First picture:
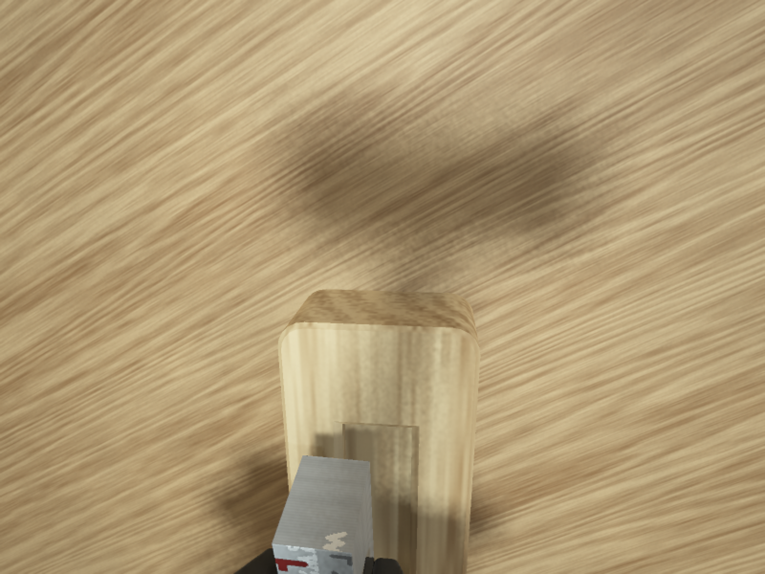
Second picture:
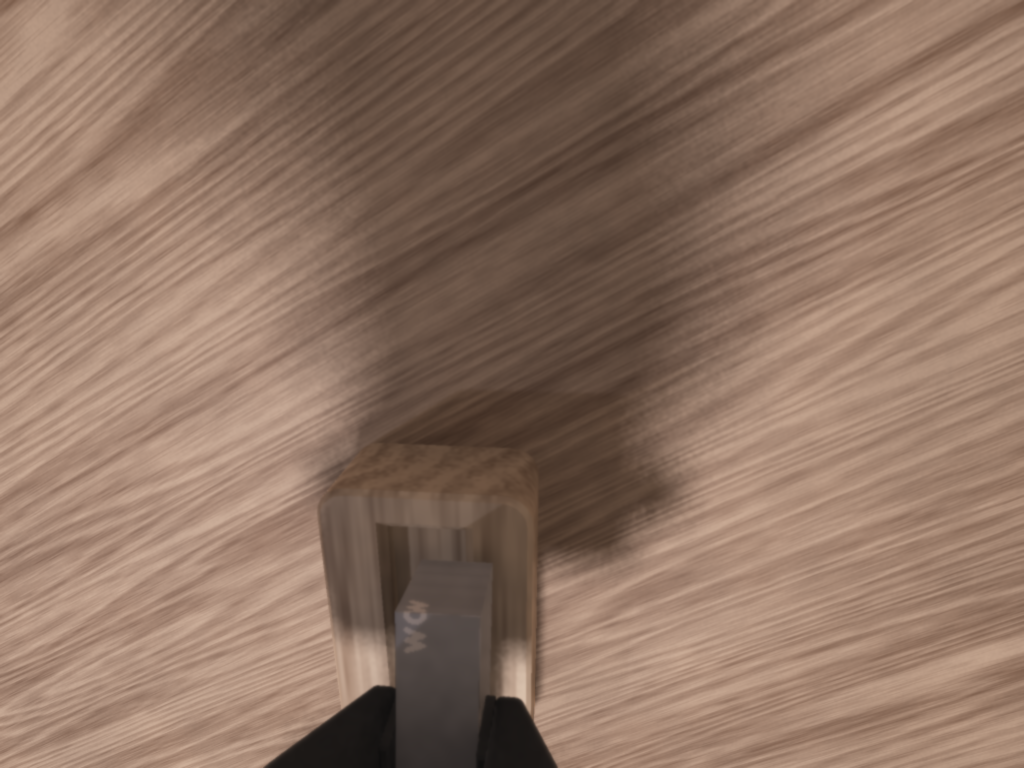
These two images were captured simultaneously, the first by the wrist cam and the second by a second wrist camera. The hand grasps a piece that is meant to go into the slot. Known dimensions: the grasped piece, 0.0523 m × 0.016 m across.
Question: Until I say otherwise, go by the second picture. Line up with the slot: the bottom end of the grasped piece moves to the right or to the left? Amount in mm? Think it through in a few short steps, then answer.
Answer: Leading end at [455, 669], slot at [429, 630]
Gap along the axis ≈ 8.3 mm
Pushed straight in, it lands at [462, 642]
Its miss has a component of 34.7 px to the right
Scale that way ≈ 4.11 px/mm
Offset = 34.7 / 4.11 = 8.4 mm
Answer: 8.4 mm left

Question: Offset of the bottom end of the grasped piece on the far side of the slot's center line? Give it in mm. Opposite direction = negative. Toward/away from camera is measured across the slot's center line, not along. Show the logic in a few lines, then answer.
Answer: The second picture: leading end at [455, 669], slot at [429, 630]
The first picture: leading end at [342, 528], slot at [376, 515]
Let g be the gap along the axis, d the offset away from the second picture's camera, and s the offset to the right in the second picture
s ≈ 8.4 mm
In the second picture it looks 6.1 mm out along the axis: 0.69 g + 0.72 d - 0.03 s = 6.1
In the first picture it looks 4.4 mm out along the axis: 0.69 g - 0.71 d - 0.09 s = 4.4
Solving: g = 8.3 mm, d = 0.8 mm
Answer: 0.8

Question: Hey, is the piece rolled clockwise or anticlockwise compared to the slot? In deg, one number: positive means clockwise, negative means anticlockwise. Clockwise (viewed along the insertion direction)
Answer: 1

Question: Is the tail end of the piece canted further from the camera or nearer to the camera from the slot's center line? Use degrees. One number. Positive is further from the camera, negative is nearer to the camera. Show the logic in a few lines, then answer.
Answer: Leading end at [455, 669]
20 mm back along its center line: [438, 734]
If it were straight, that would be at [436, 750]
The difference has a component of 14.6 px nearer to the camera
At about 3.76 px/mm, that's 14.6 / 3.76 = 3.9 mm
Its tail end leans asin(3.9 / 20) = 11° that way, so its leading end points further from the camera
Answer: -11
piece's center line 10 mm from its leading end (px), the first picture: [334, 565]
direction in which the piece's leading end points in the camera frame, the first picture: [0.12, -0.49, 0.86]
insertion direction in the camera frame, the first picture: [0.09, -0.31, 0.95]
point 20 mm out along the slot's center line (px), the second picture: [407, 699]
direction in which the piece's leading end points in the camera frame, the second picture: [0.06, -0.12, 0.99]
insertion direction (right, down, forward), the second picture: [0.09, -0.31, 0.95]
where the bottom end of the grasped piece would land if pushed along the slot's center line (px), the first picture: [348, 504]

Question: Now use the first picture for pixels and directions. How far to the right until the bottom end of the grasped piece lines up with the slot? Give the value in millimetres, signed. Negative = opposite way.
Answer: 8.3
